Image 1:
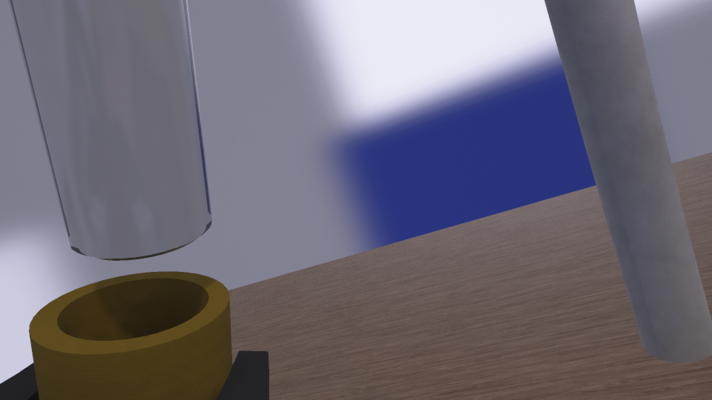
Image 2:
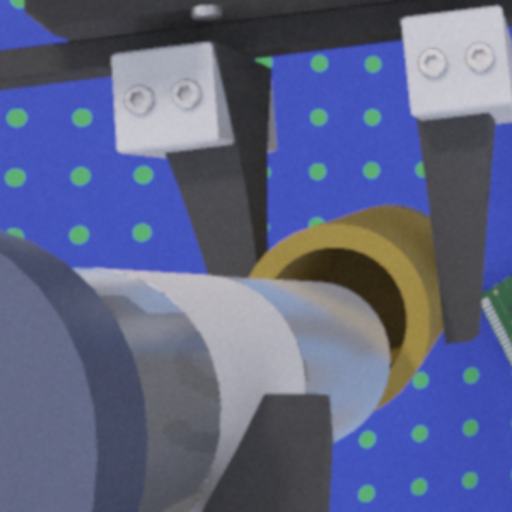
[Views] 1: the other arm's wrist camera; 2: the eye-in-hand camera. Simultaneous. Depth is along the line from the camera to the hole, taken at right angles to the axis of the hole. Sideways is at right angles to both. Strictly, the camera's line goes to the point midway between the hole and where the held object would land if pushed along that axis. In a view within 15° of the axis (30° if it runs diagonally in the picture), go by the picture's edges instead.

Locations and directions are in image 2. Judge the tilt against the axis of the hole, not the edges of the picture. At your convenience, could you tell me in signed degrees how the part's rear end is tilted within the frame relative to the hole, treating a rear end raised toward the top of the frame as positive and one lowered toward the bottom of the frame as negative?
+9°
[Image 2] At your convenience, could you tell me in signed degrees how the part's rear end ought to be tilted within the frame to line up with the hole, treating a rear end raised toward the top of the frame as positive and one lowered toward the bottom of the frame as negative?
-9°
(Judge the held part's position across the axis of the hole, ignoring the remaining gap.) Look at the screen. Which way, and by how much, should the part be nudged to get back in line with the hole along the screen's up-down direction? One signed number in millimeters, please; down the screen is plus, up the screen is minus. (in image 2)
-3.8 mm
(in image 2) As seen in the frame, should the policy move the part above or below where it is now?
Above
